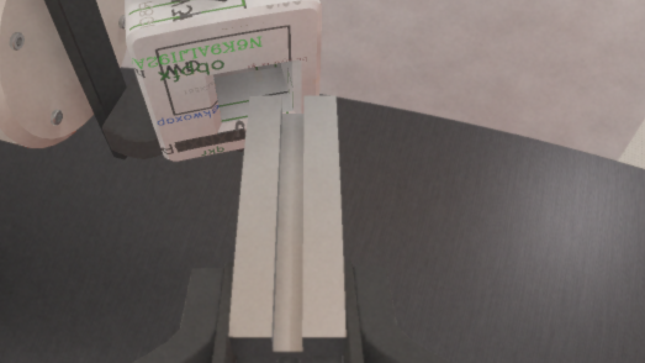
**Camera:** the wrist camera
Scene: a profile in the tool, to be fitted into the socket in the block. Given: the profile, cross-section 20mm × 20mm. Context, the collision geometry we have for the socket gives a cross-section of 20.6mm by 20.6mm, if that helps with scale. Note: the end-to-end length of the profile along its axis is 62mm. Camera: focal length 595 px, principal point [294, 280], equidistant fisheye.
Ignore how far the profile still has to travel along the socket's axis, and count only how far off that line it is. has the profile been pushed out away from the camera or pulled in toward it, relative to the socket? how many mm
pulled in toward the camera, 5.6 mm
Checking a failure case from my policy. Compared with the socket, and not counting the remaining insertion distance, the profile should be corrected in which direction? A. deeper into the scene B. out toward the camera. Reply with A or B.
A
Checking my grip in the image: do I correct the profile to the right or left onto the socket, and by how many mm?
Left, 7.5 mm
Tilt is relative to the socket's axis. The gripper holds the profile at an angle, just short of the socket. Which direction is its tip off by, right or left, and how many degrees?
Right, 11.2 degrees
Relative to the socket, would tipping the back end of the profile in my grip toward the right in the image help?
Yes
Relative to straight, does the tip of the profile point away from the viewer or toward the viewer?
away
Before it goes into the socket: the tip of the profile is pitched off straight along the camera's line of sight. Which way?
Away from the lens
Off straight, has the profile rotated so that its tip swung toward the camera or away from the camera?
Away from the camera
